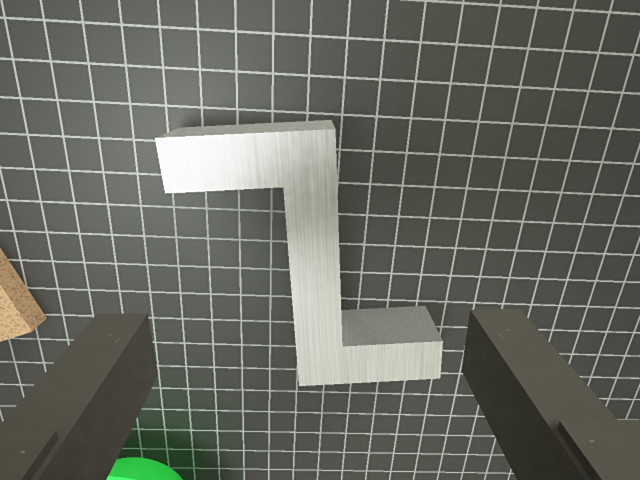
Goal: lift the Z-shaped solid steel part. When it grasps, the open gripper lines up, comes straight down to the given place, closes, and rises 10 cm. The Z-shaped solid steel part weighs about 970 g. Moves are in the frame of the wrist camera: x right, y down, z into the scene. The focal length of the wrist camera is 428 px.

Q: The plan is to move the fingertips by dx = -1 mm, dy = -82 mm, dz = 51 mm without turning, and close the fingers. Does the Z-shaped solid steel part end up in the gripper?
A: No.

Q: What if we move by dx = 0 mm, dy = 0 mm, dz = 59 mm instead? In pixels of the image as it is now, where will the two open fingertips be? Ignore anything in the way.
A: (212, 307) and (414, 304)

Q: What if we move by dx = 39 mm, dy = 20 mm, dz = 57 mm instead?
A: (310, 359) and (514, 356)
